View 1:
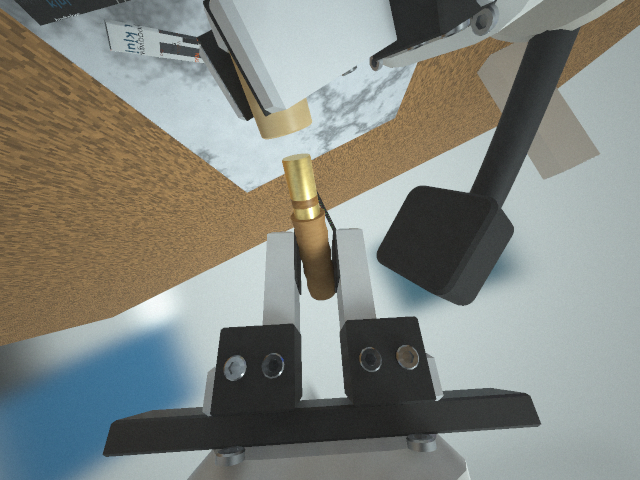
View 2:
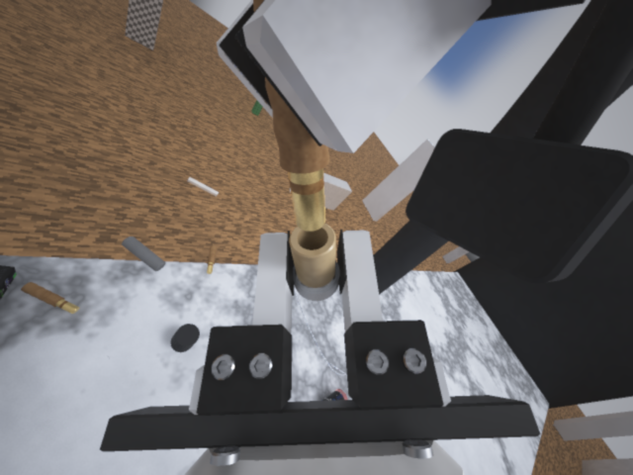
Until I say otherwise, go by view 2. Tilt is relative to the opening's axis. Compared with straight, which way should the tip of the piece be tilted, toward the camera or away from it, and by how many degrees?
Away from the camera, 7°
